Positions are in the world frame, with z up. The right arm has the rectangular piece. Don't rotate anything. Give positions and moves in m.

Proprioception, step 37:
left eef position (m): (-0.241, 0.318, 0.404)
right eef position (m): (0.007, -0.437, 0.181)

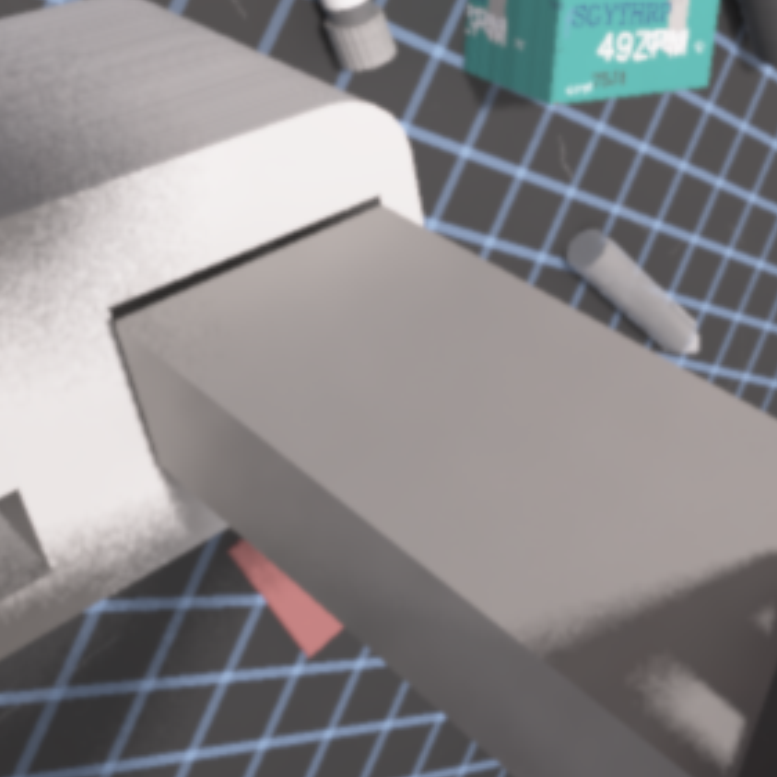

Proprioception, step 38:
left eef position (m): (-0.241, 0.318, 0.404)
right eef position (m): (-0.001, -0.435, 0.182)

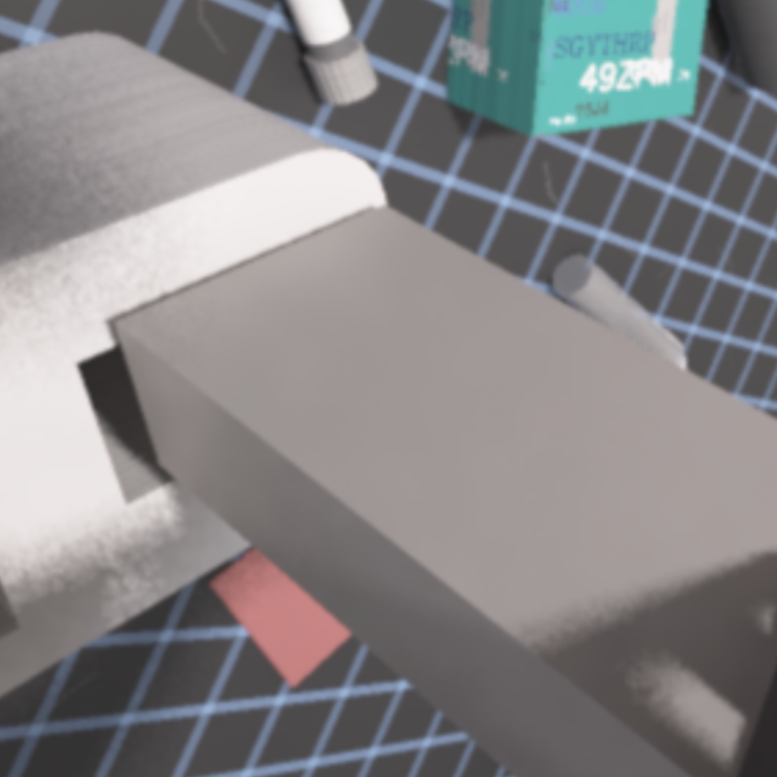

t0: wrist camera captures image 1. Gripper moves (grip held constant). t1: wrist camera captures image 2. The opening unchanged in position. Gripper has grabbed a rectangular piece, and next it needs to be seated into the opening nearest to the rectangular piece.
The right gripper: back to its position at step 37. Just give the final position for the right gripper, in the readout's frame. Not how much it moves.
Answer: (0.007, -0.437, 0.181)
